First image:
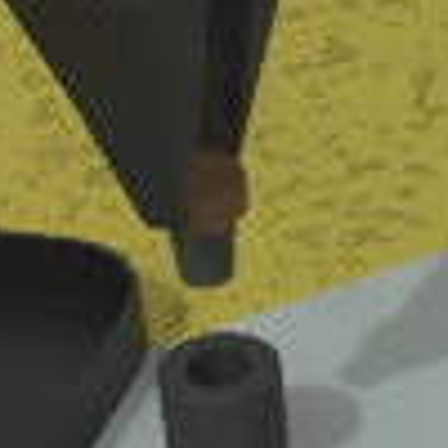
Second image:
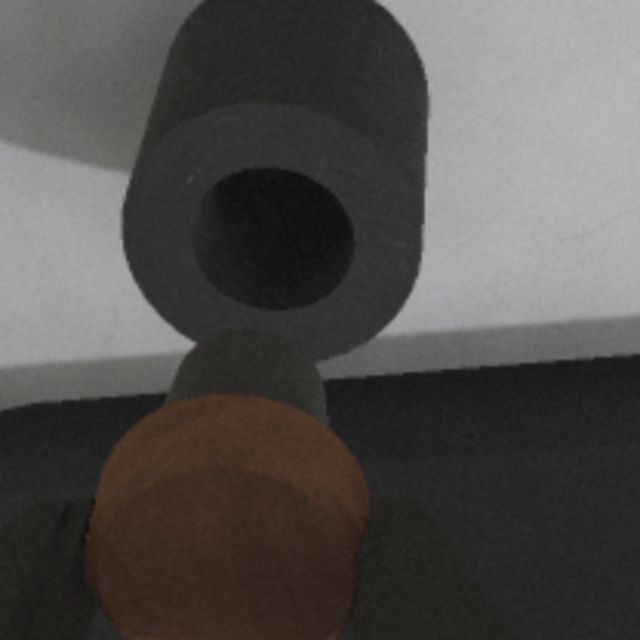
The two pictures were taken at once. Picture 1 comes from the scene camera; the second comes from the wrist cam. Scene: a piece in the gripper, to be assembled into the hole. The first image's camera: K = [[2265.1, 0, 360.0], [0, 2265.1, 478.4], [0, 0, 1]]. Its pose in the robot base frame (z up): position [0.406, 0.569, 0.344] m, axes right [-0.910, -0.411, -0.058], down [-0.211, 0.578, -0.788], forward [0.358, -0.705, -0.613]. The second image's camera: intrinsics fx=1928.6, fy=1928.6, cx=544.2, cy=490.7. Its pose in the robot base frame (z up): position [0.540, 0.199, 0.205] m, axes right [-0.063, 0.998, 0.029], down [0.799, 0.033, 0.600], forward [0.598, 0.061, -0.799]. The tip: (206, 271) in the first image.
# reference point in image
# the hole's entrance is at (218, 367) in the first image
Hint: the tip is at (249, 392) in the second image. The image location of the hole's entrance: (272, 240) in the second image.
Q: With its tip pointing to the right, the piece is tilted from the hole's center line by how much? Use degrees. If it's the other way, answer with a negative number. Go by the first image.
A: -1.1
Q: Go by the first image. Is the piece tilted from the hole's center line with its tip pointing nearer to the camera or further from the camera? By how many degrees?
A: further, 2.6°
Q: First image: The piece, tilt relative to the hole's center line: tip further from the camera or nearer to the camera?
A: further
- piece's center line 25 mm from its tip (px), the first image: (198, 181)
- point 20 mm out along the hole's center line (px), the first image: (210, 298)
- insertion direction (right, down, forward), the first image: [0.06, 0.79, 0.61]
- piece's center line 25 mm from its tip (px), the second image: (228, 559)
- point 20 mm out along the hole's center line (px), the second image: (254, 347)
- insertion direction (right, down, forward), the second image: [-0.03, -0.60, 0.80]
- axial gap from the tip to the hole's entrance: 27 mm
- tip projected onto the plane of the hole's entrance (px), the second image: (274, 241)
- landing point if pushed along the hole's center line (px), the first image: (217, 368)
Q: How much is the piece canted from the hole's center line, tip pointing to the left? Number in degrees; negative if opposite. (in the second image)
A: 1.2
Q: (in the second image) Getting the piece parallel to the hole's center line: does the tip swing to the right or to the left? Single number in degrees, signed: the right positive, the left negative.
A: 1.2
